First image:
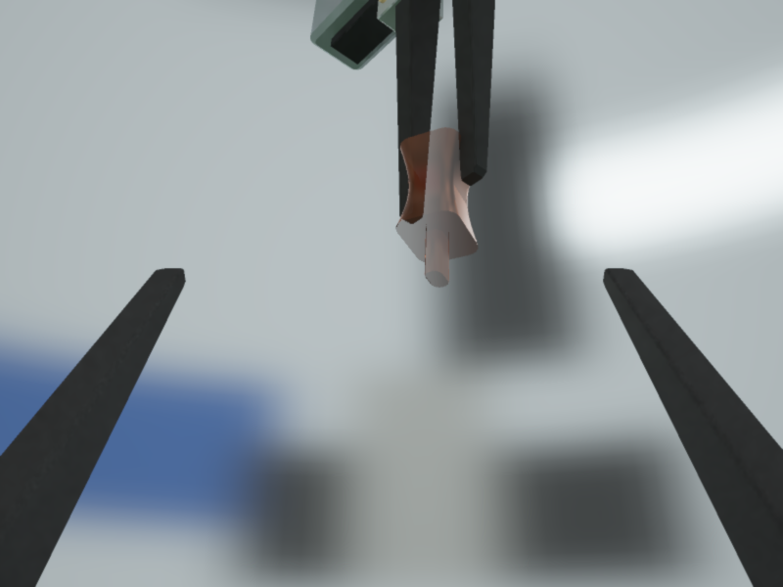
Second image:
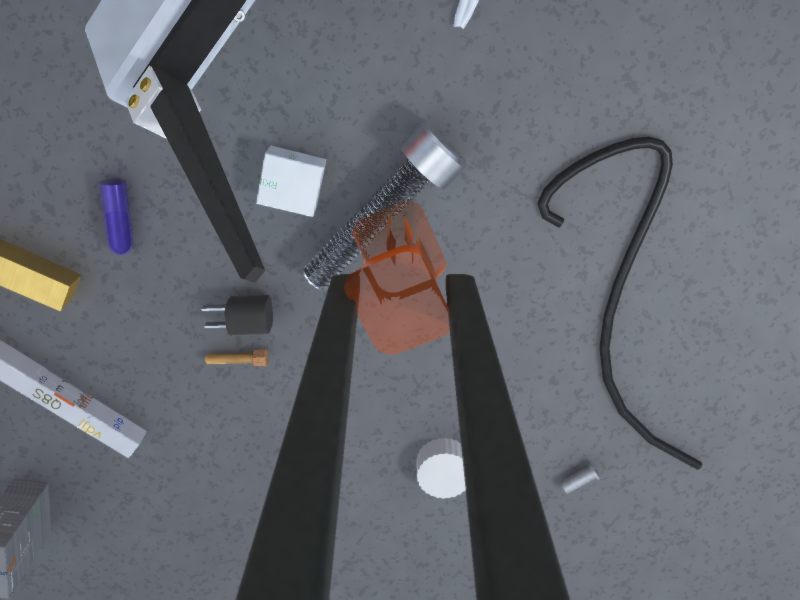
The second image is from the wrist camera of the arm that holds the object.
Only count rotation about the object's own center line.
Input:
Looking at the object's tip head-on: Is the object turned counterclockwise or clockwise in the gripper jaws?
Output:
clockwise

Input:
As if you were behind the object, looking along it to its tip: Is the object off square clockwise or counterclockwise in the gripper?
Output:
counterclockwise
